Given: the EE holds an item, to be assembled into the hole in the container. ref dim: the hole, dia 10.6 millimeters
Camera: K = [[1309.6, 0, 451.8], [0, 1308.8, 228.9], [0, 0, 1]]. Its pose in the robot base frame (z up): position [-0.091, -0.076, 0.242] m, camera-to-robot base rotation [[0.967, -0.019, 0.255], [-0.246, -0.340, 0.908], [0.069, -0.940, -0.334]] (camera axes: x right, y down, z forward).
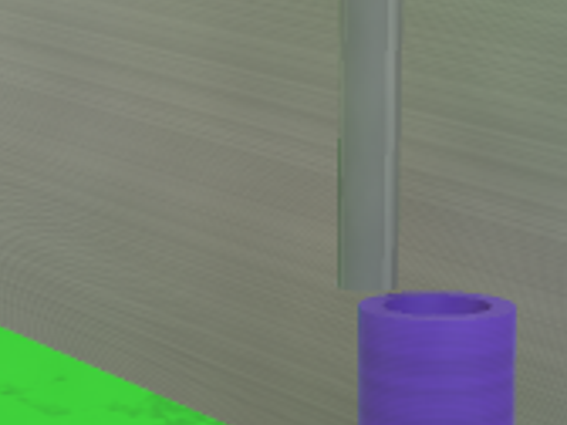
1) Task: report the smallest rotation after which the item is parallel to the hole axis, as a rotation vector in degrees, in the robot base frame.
[1, -1, 0]

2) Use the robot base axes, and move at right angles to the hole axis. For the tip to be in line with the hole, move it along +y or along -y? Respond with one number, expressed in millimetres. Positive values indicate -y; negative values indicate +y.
7.7

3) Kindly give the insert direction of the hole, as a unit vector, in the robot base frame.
[0.00, -0.22, -0.98]

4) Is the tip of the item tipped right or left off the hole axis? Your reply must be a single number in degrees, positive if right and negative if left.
0

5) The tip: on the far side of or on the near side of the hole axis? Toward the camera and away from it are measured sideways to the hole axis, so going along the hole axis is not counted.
far side
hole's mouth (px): [437, 305]
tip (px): [367, 286]
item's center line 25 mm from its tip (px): [371, 39]
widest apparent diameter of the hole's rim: 108 px
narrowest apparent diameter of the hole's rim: 20 px
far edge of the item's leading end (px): [368, 281]
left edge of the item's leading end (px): [336, 286]
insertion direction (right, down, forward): [-0.01, 0.99, 0.13]
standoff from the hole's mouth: 0.6 mm
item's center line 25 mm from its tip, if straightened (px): [368, 39]
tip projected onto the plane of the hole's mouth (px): [367, 292]
